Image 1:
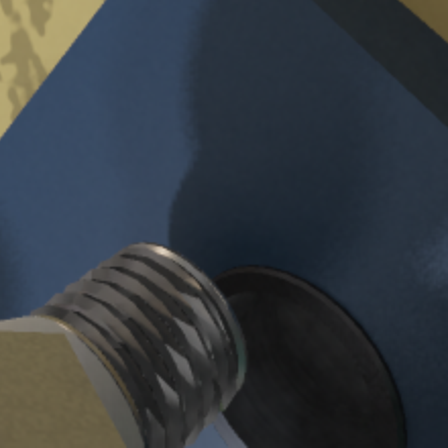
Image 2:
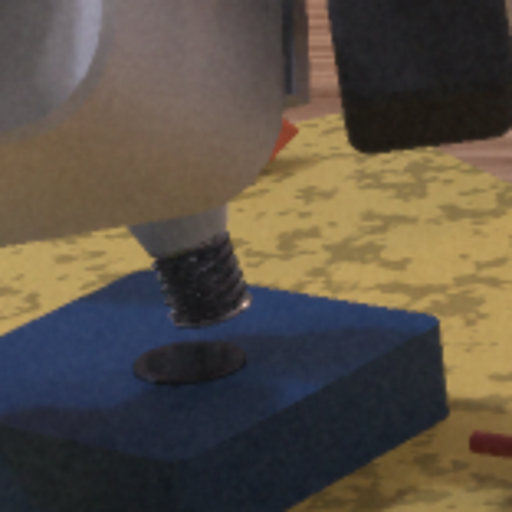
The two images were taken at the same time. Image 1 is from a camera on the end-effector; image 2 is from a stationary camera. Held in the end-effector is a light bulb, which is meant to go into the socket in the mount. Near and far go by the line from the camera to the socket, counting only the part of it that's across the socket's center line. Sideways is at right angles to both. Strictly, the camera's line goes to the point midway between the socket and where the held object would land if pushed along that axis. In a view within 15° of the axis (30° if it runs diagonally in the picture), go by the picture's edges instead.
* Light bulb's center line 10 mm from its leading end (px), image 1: (117, 368)
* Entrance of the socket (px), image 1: (281, 385)
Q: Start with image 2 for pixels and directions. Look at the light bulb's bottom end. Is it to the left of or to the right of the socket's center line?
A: Right
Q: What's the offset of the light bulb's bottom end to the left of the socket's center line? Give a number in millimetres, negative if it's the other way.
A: -5.9
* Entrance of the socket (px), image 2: (188, 359)
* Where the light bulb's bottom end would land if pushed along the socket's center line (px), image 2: (216, 342)
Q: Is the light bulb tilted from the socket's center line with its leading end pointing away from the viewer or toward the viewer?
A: Toward
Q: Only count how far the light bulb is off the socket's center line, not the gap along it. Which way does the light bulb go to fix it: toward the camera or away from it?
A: Toward the camera, 8.0 mm.
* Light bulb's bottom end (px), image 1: (177, 316)
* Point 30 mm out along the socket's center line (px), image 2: (170, 216)
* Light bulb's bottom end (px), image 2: (213, 313)
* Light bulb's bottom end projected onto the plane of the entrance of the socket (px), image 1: (209, 299)
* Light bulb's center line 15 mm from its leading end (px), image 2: (189, 245)
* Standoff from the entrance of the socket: 6.2 mm
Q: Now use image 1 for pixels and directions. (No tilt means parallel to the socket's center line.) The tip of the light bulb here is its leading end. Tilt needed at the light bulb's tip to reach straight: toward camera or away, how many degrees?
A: Away, 10°
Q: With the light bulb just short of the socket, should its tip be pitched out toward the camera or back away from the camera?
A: Back away from the camera
